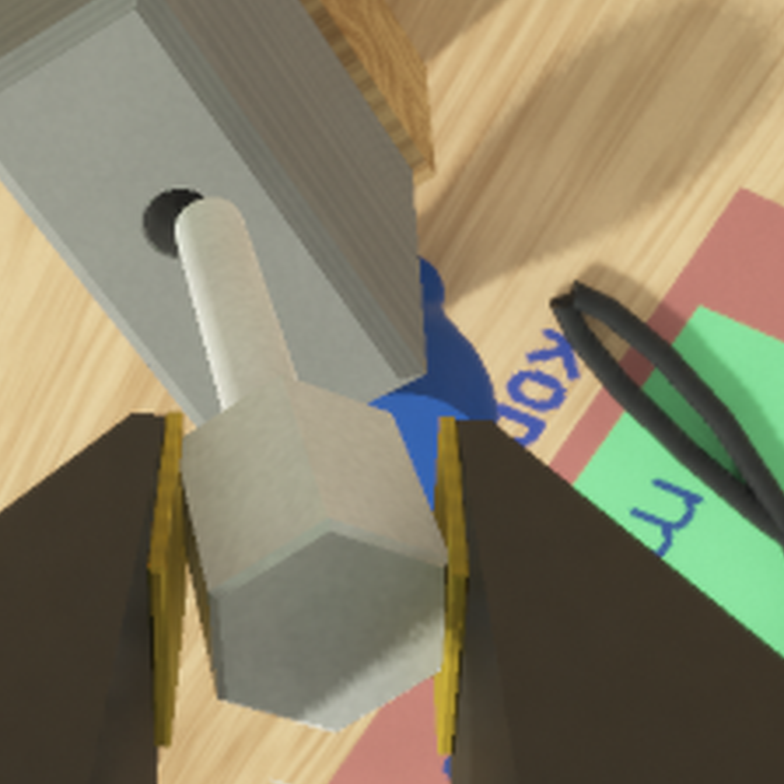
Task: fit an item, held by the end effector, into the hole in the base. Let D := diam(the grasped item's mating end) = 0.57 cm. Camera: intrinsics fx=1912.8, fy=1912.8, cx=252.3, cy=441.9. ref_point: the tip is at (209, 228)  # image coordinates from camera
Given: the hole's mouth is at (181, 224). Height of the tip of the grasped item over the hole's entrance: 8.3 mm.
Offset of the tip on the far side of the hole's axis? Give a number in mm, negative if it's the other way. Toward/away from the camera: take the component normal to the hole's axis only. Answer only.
-4.5

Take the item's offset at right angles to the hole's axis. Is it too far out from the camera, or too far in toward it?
Too far in toward the camera, 4.5 mm.

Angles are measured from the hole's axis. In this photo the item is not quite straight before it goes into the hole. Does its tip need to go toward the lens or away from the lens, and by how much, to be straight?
Toward the lens, 3°

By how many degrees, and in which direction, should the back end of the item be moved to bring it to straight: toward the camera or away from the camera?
3°, away from the camera

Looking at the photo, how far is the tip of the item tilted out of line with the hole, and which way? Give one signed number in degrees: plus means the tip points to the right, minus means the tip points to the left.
-11°

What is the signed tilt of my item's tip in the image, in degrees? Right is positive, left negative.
-11°

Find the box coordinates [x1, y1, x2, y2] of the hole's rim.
[143, 190, 219, 257]

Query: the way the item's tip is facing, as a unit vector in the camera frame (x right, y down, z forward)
[-0.16, -0.55, 0.82]

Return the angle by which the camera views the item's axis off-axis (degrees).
28°

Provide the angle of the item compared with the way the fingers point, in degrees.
11°

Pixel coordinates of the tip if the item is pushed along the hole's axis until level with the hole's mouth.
(215, 181)

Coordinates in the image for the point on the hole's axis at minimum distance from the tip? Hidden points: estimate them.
(174, 272)
